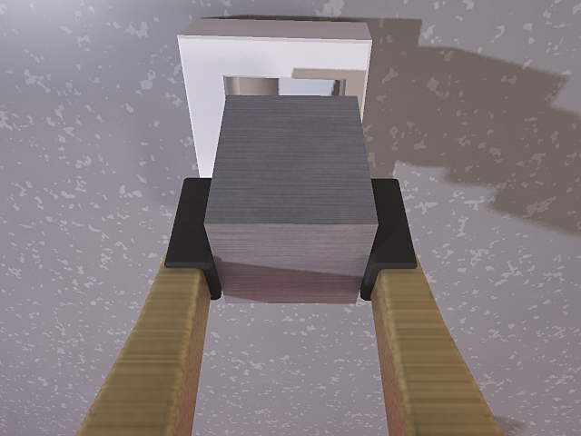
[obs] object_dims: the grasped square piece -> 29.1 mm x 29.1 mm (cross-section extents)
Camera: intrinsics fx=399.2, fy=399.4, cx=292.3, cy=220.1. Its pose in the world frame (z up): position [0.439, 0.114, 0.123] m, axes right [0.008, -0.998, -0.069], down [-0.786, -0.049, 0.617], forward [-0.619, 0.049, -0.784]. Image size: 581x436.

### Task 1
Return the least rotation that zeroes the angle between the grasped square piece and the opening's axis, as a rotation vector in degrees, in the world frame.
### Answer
[-4, 14, 0]
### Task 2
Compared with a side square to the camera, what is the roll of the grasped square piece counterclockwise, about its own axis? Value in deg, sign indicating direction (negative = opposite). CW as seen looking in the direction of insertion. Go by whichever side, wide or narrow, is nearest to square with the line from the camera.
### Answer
0
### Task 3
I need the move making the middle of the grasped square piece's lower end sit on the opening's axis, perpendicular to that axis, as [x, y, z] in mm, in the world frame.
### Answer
[-3.3, 2.9, 0.0]
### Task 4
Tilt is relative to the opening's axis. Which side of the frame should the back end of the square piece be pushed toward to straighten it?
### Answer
Left
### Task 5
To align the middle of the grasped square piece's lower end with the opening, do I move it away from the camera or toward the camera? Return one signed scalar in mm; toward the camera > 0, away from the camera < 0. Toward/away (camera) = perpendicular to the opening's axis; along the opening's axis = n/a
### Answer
-3.7
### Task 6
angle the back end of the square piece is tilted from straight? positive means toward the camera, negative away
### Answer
-13°
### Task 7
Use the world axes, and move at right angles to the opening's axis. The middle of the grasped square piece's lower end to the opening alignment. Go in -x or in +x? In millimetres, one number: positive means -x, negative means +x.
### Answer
3.3
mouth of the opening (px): (284, 133)
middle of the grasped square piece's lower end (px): (291, 145)
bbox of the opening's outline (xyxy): [225, 77, 343, 182]
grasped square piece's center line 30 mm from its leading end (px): (291, 243)
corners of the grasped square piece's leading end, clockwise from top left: (226, 95), (357, 95), (343, 185), (239, 185)
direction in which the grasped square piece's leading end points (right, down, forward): [0.00, -0.79, 0.62]
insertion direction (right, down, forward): [0.07, -0.62, 0.78]
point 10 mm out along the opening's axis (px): (281, 150)
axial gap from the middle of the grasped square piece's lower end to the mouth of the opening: 13.1 mm
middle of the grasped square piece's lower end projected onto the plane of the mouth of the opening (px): (294, 123)
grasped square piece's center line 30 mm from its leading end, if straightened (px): (280, 218)
